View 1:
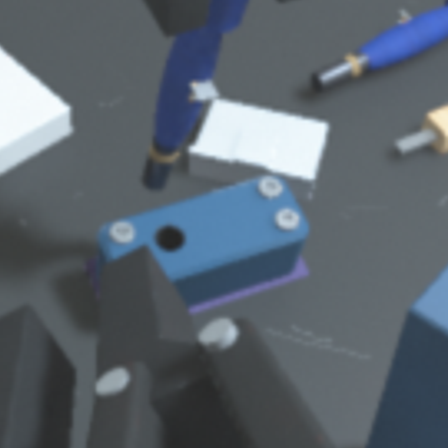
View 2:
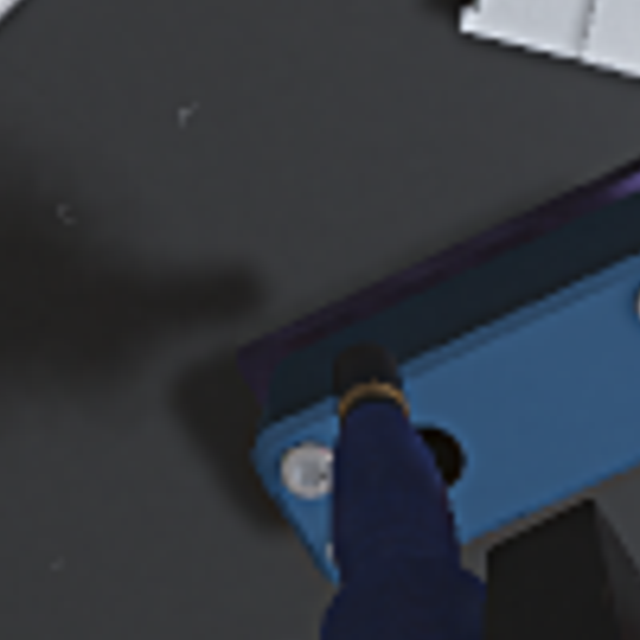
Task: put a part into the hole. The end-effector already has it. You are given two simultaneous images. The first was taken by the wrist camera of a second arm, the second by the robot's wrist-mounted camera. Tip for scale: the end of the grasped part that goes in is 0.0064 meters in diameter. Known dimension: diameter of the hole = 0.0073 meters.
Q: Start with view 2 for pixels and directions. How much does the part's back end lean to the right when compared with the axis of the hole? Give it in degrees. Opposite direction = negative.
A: 6.7
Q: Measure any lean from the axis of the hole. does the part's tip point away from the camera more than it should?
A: yes
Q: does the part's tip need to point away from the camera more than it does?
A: no
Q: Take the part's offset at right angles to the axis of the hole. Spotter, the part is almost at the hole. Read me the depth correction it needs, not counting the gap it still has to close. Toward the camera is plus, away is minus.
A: -11.2 mm
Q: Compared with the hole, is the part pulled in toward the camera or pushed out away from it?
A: Pulled in
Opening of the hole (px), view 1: (169, 238)
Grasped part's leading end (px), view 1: (153, 181)
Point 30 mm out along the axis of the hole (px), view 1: (179, 165)
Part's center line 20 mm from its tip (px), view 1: (170, 128)
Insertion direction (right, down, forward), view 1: [-0.08, 0.52, 0.85]
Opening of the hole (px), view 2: (426, 460)
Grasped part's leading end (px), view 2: (365, 372)
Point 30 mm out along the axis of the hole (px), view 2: (411, 607)
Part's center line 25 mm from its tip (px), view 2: (383, 473)
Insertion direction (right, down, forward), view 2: [-0.03, -0.45, 0.89]
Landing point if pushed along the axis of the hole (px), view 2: (369, 348)
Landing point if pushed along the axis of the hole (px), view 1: (152, 194)
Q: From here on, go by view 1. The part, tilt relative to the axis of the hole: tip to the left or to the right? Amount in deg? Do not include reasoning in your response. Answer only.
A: 7.2° left
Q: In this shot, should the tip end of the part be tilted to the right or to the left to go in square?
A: It should be tilted to the right.
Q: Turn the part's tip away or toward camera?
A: away
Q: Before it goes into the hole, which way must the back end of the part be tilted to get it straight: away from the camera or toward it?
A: The back end must be tilted 3.4° toward the camera.
